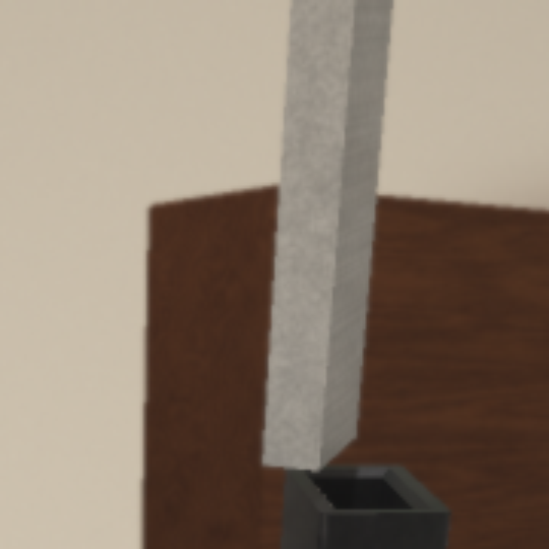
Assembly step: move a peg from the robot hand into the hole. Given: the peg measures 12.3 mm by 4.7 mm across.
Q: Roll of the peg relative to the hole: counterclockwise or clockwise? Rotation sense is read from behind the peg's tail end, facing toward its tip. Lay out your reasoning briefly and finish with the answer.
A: Across its tip, its midline runs from [283, 447] to [338, 453]
Matched to the hole, that would run from [282, 450] to [338, 450]
So it's rolled about 25° clockwise
Final answer: clockwise

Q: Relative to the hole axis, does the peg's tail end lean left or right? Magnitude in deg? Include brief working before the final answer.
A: Tip at [310, 450]
30 mm back along its center line: [339, 61]
If it were straight, that would be at [335, 61]
The difference has a component of 4.1 px right
At about 13.33 px/mm, that's 4.1 / 13.33 = 0.3 mm
Its tail end leans asin(0.3 / 30) = 1° that way, so its tip points left
Final answer: right, 1°

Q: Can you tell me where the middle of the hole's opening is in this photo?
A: [363, 487]

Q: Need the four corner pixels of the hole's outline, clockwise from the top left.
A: [310, 469], [382, 469], [421, 506], [341, 507]

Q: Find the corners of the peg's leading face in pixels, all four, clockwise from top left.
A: [262, 465], [303, 431], [356, 437], [319, 471]

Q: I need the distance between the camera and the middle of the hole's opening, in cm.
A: 13.8 cm

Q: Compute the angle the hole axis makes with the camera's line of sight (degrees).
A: 77°

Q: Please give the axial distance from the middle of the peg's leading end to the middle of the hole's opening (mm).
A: 3.1 mm

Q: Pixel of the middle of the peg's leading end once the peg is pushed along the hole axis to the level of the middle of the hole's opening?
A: [308, 487]
